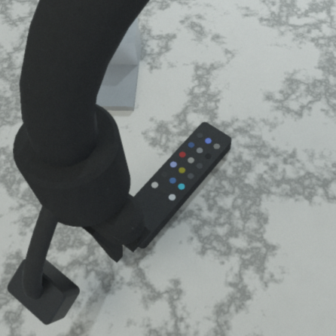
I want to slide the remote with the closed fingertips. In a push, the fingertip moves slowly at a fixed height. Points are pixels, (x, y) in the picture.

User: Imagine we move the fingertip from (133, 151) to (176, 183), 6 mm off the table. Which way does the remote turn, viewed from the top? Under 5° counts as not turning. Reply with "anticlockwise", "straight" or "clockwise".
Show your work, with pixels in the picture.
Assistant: In the picture, it goes mostly right.
The center of mass is at (175, 181).
The push's line passes through the center of mass.
Pushing right, through the center of mass, slides it with almost no turn.
Answer: straight
